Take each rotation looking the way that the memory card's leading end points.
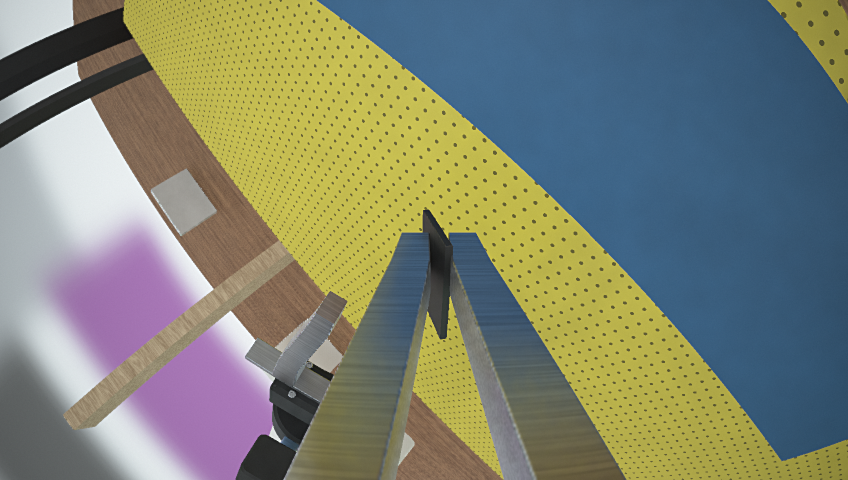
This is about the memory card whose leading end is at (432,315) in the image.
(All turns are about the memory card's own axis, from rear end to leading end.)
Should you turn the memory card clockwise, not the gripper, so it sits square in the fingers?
yes
